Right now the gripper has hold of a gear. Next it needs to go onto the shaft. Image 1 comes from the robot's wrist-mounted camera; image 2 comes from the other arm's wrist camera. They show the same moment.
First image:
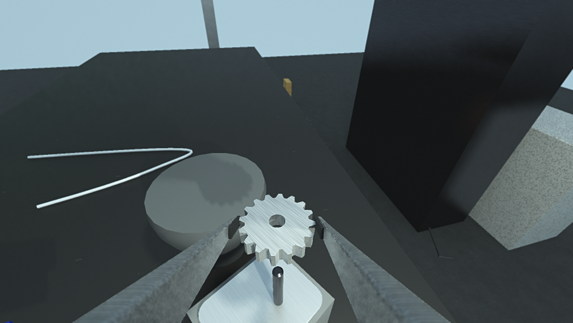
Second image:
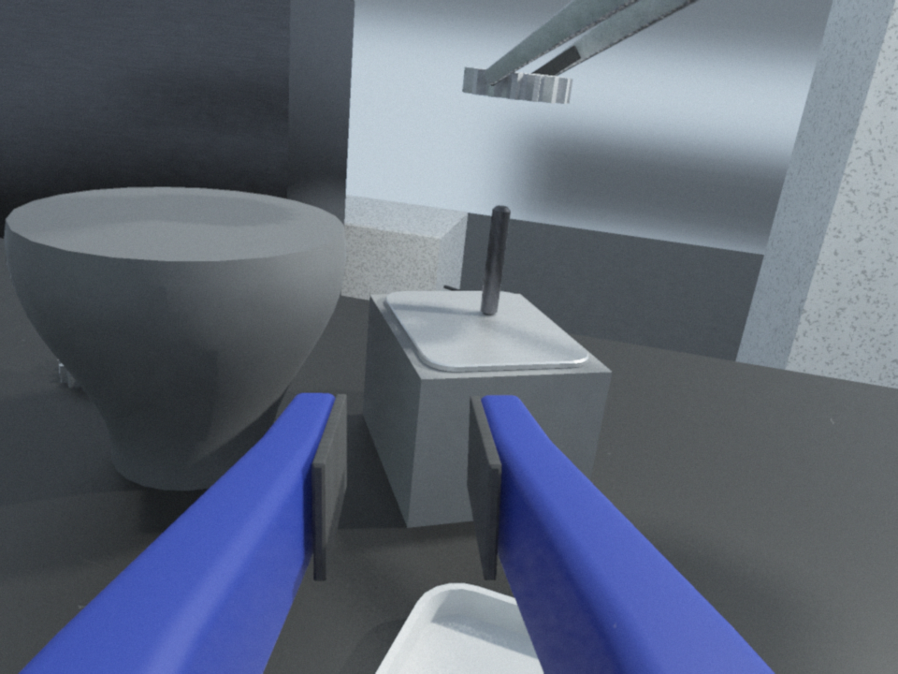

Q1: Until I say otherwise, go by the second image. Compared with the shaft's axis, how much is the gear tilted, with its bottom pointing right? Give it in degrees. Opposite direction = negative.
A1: 0
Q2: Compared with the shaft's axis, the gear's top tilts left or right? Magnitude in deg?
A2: 0°
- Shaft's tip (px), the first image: [277, 270]
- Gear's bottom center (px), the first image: [277, 231]
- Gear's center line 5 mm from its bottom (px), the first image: [277, 225]
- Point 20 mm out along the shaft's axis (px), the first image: [277, 254]
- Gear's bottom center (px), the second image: [515, 97]
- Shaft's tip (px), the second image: [502, 206]
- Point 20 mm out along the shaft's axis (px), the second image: [508, 157]
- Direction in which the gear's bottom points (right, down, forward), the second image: [-0.10, 0.93, 0.36]
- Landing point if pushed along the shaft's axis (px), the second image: [501, 206]
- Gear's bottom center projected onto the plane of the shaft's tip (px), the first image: [277, 270]
